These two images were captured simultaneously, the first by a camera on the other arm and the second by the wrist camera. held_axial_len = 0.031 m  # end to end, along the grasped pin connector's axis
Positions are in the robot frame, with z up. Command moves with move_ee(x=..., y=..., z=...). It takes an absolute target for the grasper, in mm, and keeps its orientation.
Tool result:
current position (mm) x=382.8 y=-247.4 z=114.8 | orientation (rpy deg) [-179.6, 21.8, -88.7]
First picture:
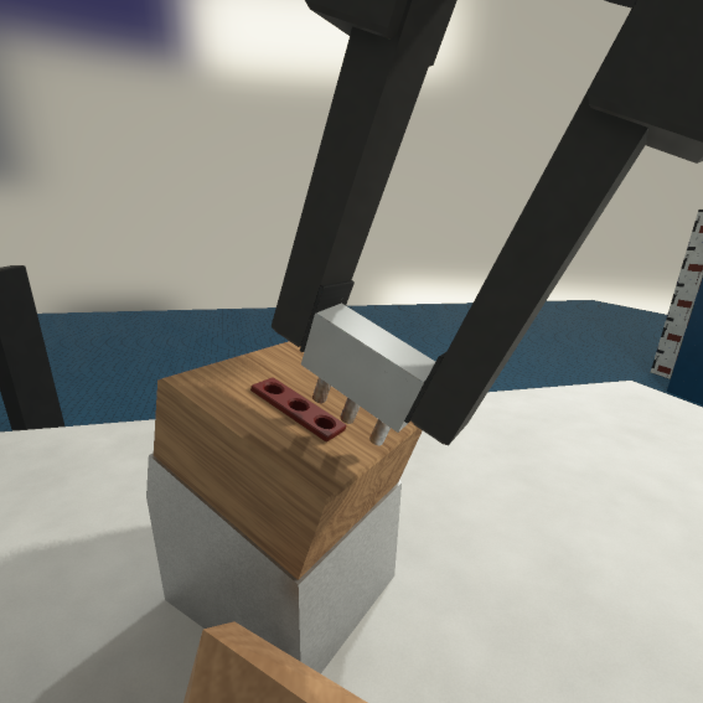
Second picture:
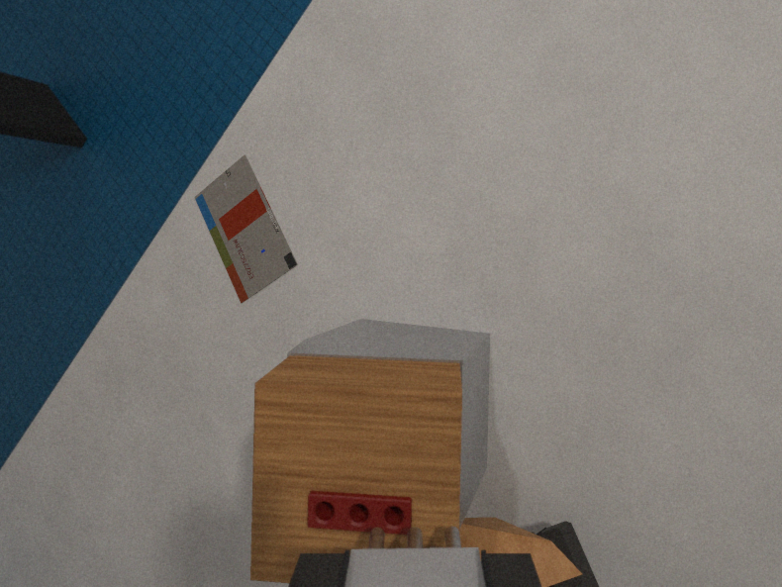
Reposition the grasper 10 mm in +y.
move_ee(x=382.8, y=-237.4, z=114.8)
